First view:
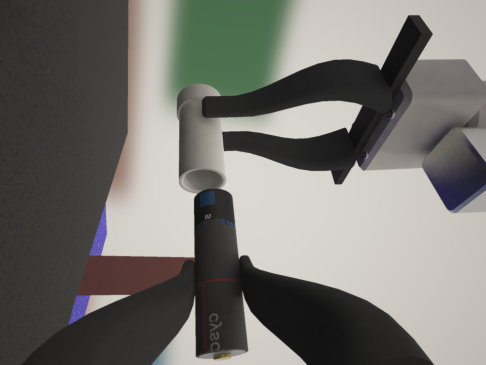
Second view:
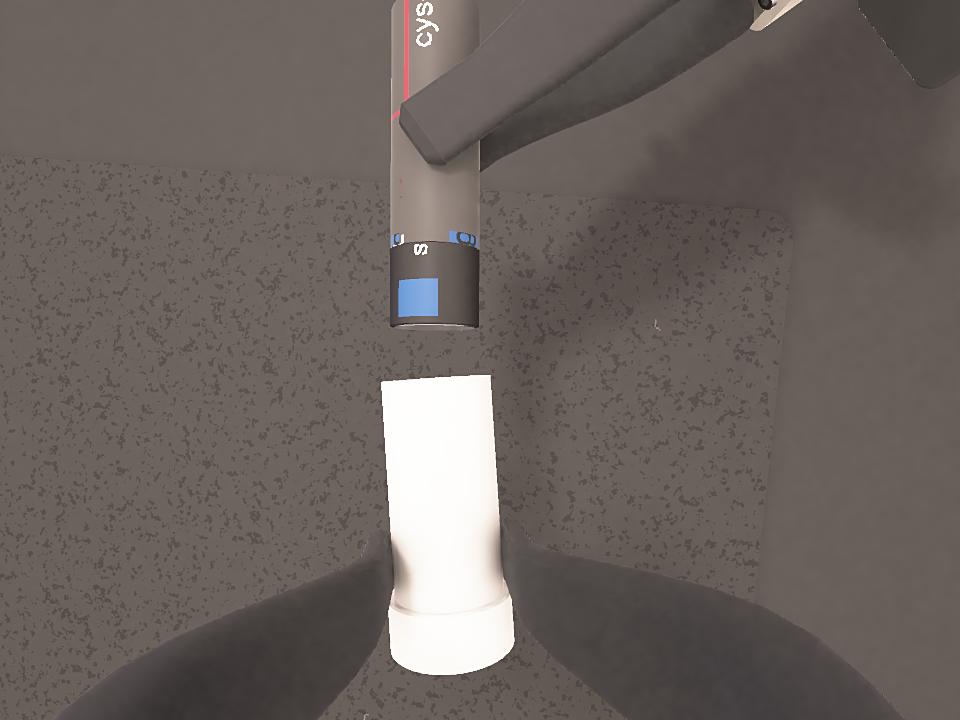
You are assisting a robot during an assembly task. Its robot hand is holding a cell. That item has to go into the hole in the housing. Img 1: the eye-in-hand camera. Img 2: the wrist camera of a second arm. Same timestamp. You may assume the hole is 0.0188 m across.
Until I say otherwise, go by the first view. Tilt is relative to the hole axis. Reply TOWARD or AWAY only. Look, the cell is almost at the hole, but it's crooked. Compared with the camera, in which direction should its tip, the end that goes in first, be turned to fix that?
TOWARD
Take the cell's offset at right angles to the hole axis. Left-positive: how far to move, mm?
4.7 mm
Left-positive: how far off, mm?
-4.7 mm
